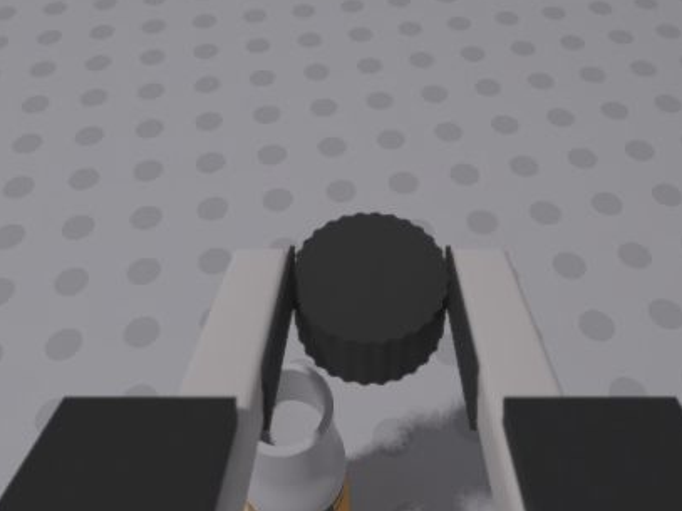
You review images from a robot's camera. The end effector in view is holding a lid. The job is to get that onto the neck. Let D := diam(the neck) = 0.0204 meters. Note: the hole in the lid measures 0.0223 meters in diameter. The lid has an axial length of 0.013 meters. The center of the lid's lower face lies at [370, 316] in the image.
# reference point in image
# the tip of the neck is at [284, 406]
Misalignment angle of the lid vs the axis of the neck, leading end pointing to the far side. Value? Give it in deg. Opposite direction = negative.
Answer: 0
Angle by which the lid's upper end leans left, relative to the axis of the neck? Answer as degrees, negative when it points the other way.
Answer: 0
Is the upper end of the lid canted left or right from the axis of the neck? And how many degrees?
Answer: 0°
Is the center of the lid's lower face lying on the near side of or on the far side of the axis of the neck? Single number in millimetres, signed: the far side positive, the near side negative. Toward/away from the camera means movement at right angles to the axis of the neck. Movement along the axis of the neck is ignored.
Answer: 0
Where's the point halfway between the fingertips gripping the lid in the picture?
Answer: [370, 270]
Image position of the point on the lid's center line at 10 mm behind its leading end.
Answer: [370, 283]
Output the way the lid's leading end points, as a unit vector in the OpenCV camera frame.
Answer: [0.00, 0.75, 0.67]
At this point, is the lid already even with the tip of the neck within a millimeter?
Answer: no
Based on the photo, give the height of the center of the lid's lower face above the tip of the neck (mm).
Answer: 29
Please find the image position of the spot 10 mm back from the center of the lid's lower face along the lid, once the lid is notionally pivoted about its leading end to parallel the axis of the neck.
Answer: [370, 283]
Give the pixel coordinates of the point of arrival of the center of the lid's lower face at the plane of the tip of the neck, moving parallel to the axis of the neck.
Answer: [370, 396]
